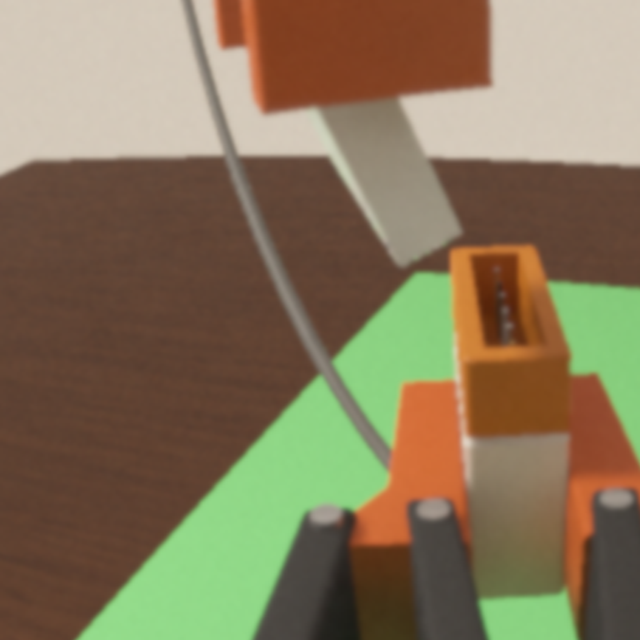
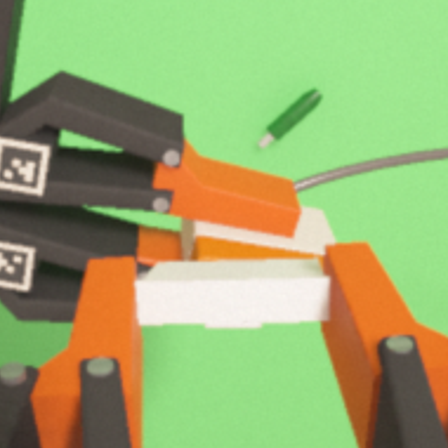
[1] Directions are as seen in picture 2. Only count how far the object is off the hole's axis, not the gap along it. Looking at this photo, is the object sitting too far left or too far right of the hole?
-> It's sitting too far left.
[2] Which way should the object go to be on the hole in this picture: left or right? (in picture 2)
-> right
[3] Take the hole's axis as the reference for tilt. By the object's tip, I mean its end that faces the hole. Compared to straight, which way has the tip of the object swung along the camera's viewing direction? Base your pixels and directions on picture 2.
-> Away from the camera
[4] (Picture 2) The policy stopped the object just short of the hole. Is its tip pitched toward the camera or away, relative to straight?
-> Its tip is pitched away from the camera.
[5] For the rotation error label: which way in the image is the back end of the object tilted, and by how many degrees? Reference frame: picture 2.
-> Left, 3.6°
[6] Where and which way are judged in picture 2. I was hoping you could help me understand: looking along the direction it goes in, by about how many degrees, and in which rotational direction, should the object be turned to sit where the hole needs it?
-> 15.2° clockwise
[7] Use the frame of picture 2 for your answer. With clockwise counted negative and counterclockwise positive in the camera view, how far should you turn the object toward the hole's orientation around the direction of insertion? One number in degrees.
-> -15.2°
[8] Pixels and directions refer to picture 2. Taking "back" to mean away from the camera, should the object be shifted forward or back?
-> back
